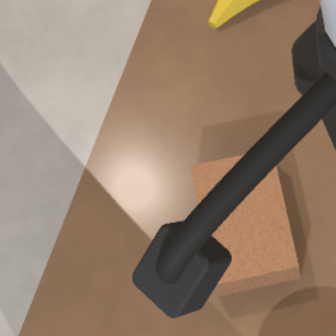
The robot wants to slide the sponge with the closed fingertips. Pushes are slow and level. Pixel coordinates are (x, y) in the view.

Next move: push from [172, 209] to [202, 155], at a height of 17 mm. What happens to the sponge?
It slides, and turns clockwise by about 20° (seen from above).
